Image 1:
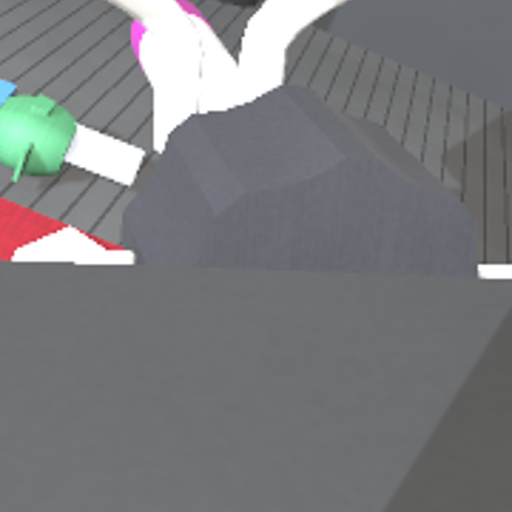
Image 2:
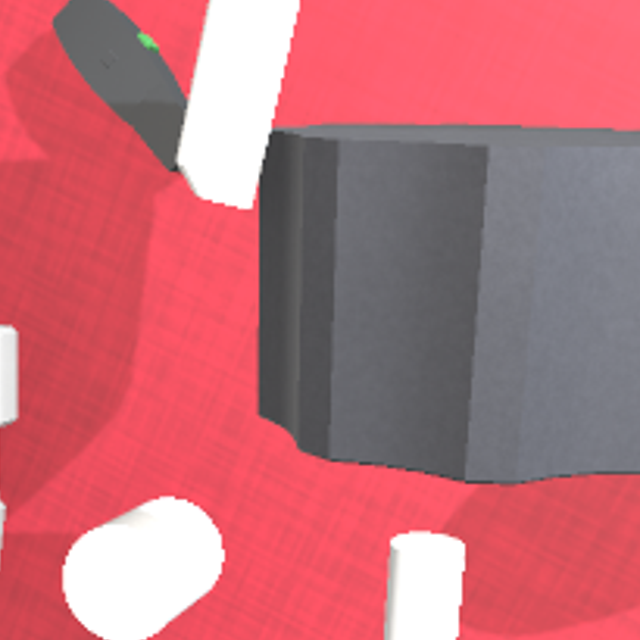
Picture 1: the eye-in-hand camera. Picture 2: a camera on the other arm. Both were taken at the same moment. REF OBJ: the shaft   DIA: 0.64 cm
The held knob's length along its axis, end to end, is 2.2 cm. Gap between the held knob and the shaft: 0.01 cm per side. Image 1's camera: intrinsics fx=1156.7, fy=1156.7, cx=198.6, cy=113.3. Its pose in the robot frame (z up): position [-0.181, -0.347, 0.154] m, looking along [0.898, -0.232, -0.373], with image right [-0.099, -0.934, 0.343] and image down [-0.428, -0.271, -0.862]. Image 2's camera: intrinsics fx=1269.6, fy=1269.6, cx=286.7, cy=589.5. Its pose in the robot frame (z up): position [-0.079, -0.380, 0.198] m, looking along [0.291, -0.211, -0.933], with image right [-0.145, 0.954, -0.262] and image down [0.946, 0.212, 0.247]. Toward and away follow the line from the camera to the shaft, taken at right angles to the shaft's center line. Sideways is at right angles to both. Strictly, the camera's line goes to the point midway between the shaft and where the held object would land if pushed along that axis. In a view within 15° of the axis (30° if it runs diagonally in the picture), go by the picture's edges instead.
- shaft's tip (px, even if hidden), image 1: (265, 194)
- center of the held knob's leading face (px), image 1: (268, 226)
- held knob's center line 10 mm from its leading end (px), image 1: (293, 265)
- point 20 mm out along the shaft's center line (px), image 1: (312, 270)
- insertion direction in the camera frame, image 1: [-0.21, -0.37, 0.91]
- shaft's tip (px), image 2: (427, 544)
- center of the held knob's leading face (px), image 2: (475, 420)
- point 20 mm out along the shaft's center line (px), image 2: (446, 310)
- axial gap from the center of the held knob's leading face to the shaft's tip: 11 mm
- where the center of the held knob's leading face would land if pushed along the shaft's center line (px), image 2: (463, 550)
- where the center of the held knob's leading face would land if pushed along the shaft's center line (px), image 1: (244, 185)
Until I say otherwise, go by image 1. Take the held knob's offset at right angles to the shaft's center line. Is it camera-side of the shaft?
Yes.
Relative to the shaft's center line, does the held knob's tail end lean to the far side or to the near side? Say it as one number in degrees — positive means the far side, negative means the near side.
-1
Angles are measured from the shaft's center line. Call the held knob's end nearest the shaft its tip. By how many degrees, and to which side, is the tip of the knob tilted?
2° to the left
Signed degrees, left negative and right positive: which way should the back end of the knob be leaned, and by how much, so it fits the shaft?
-2°
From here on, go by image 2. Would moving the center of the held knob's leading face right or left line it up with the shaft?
left
